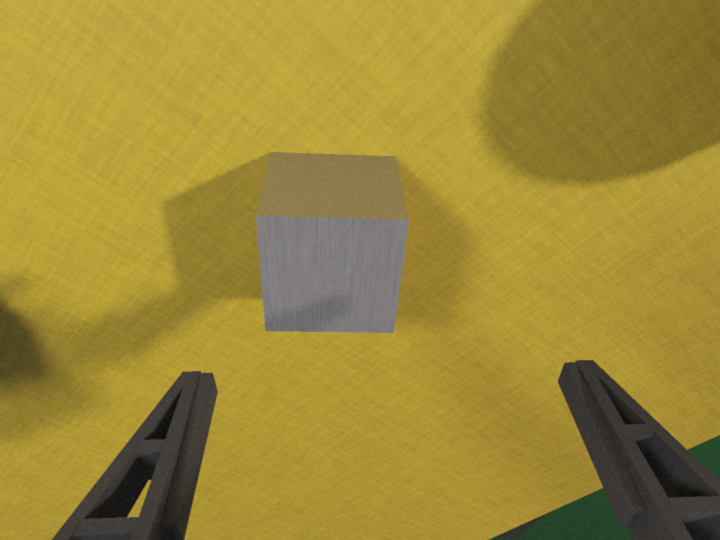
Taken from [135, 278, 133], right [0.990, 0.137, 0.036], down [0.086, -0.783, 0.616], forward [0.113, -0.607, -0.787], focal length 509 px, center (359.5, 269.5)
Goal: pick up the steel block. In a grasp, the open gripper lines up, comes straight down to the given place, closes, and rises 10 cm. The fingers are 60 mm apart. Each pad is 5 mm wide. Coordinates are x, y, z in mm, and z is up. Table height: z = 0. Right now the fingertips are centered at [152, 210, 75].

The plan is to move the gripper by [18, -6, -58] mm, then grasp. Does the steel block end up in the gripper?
No

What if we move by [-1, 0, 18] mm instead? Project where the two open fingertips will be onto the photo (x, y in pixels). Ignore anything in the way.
[184, 479] and [594, 465]
